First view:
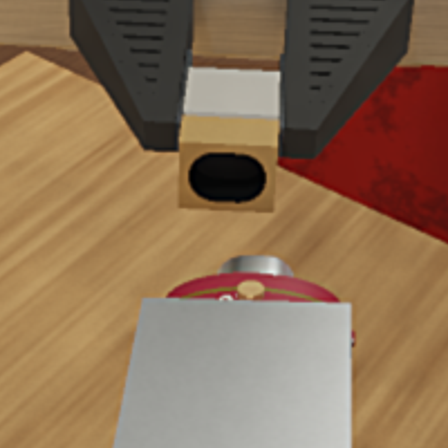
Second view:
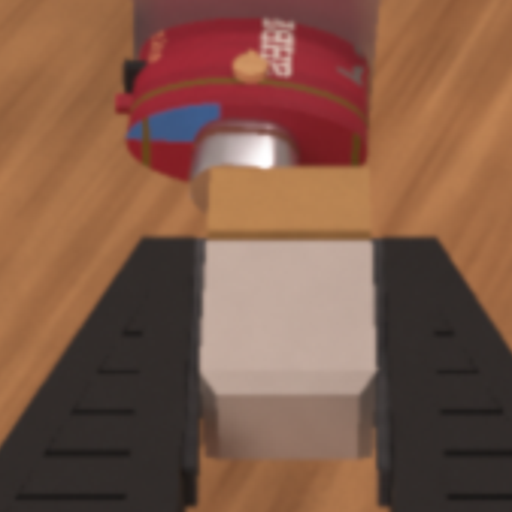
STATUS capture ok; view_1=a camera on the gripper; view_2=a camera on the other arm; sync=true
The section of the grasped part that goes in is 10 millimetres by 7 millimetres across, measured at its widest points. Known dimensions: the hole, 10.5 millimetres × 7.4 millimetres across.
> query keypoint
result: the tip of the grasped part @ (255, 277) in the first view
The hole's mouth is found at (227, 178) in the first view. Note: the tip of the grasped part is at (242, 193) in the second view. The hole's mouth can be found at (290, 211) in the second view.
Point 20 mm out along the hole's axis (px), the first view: (220, 258)
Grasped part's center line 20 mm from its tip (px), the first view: (246, 372)
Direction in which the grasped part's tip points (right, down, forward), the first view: [0.07, -0.67, 0.74]
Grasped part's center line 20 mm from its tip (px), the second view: (253, 64)
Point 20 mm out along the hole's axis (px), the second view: (291, 63)
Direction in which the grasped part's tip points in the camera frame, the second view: [-0.03, 0.69, -0.73]
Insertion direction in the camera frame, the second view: [0.00, 0.71, -0.70]
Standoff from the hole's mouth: 11.2 mm
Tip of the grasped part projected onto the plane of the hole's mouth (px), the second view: (239, 279)
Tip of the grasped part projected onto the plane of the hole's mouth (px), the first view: (257, 232)
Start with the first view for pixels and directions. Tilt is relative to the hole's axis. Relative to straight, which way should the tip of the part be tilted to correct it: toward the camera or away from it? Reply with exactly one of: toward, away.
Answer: away
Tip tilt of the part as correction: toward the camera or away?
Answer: As correction, the tip should be tilted 2° away from the camera.
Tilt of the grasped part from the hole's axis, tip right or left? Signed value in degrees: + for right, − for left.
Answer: +2
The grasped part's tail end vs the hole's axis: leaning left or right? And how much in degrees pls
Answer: Left, 2°
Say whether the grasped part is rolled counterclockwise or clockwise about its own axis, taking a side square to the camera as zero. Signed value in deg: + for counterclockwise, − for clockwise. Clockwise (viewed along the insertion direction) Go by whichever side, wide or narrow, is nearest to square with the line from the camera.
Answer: +4
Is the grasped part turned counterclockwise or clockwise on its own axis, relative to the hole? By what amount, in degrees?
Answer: Counterclockwise, 2°
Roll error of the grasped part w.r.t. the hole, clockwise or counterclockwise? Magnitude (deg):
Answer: Counterclockwise, 2°
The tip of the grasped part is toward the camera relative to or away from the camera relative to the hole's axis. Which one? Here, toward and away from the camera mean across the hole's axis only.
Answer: Away
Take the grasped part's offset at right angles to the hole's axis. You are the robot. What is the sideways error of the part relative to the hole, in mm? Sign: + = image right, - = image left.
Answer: +4.5 mm
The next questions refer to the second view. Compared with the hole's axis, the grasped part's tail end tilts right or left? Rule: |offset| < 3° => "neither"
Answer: neither
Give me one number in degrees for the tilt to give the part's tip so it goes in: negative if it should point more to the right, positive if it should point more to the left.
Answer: -2°
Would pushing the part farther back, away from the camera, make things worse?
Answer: Yes
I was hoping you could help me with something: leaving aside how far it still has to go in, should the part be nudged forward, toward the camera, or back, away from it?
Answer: forward
